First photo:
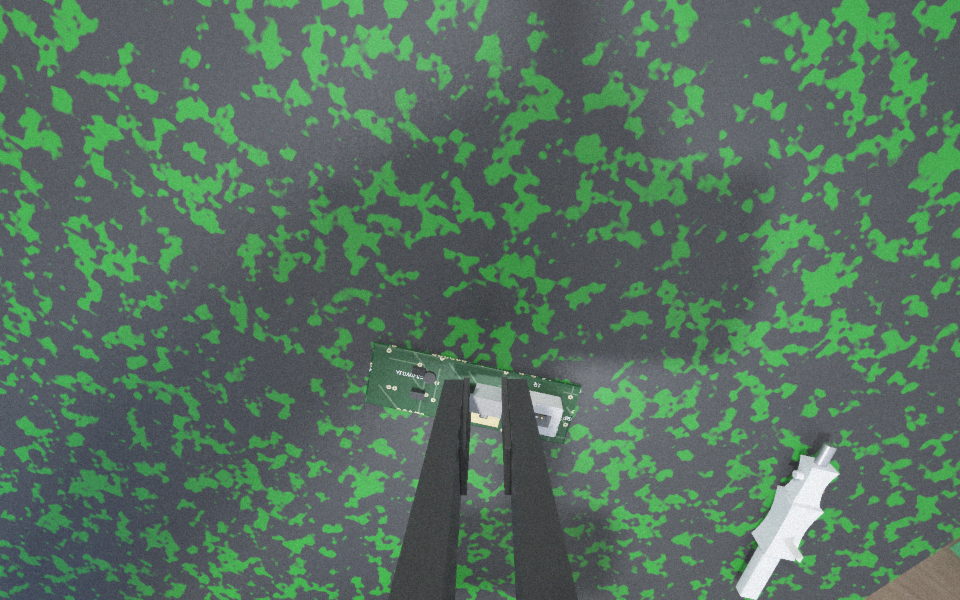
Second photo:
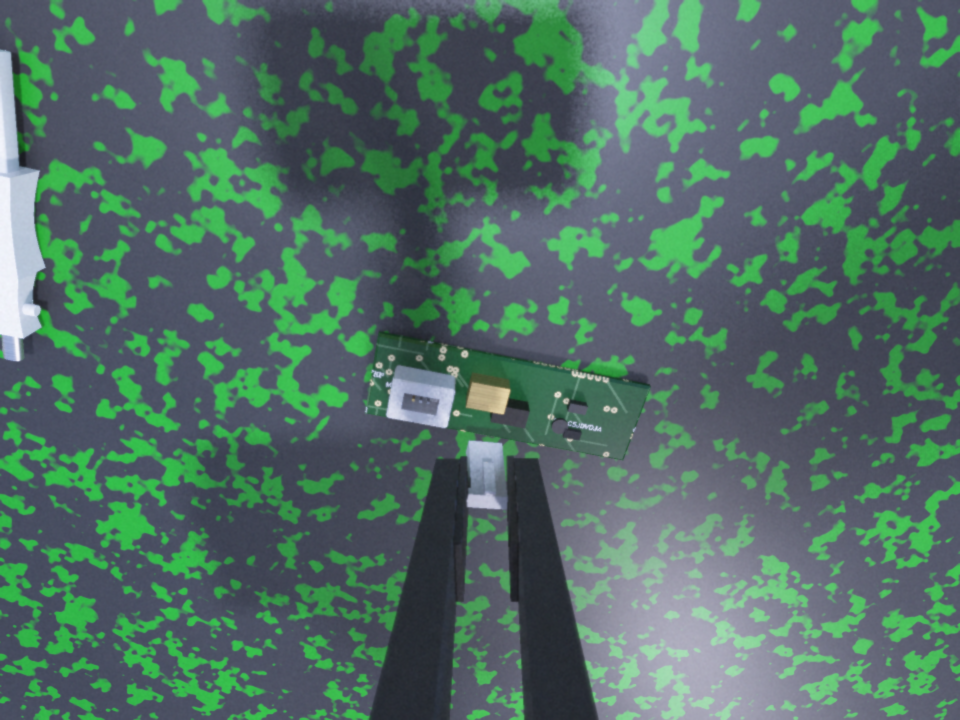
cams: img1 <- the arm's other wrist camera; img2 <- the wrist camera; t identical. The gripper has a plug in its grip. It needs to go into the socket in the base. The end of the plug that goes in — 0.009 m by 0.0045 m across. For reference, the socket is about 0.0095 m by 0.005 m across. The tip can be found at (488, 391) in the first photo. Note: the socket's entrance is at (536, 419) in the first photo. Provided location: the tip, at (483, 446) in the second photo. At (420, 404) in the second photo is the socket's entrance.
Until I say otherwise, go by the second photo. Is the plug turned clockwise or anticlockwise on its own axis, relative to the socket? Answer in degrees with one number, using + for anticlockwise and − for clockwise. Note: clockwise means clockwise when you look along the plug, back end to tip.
+3
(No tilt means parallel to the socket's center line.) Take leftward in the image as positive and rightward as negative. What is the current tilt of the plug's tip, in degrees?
3°
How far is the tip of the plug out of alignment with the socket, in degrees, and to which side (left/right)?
3 degrees, left
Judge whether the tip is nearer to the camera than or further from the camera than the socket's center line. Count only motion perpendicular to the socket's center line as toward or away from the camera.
Further
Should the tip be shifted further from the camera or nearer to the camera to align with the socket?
Nearer
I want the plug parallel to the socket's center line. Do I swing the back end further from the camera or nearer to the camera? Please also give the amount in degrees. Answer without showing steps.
15° nearer
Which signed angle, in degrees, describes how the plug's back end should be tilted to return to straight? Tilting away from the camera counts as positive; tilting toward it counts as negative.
-15°
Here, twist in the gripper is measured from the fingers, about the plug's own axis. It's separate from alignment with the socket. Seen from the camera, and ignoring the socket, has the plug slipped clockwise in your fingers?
Yes
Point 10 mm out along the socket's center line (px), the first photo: (538, 436)
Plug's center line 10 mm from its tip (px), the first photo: (486, 399)
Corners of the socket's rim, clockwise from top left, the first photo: (525, 410), (551, 416), (548, 428), (521, 422)
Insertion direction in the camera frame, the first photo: [0.04, -0.35, 0.94]
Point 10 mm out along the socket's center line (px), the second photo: (417, 423)
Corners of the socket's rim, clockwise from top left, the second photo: (404, 392), (439, 399), (436, 415), (400, 409)
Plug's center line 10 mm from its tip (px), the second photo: (486, 476)
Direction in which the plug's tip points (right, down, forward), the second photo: [-0.05, -0.65, 0.75]
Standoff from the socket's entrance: 2 mm
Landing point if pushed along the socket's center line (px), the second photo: (483, 442)
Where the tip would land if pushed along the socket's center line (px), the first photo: (489, 388)
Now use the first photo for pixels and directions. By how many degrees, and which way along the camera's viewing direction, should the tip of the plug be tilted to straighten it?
16° toward the camera
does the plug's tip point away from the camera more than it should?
yes
